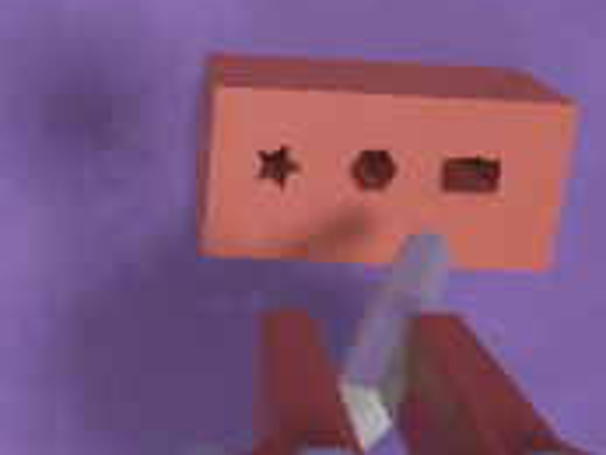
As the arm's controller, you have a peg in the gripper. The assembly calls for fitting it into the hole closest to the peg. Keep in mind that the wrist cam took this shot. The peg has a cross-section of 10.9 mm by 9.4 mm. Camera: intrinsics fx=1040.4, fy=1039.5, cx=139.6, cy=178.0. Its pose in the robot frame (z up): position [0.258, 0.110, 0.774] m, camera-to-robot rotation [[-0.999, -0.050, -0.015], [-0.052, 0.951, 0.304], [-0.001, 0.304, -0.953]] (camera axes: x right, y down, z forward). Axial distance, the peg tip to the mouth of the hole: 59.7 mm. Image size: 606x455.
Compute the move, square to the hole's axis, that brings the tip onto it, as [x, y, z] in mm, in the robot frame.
[-2.3, 1.0, 0.0]

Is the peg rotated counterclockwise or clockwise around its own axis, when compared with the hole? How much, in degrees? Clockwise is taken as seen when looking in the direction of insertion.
0 degrees

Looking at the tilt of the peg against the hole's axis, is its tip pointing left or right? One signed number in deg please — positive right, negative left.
+23

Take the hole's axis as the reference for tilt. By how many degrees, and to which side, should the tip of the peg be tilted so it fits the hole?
23° to the left

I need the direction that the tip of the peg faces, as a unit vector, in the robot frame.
[-0.39, 0.00, -0.92]

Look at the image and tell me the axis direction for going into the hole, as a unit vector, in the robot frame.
[0.00, 0.00, -1.00]

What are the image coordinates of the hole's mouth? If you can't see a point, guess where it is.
(373, 171)

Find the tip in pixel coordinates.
(425, 253)

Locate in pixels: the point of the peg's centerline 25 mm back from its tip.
(406, 297)

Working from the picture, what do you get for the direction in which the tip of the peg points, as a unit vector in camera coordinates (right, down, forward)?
[0.39, -0.26, 0.88]

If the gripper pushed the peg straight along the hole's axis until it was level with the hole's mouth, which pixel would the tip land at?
(365, 166)

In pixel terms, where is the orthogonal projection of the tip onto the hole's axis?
(436, 258)

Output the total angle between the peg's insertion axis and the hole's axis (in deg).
23
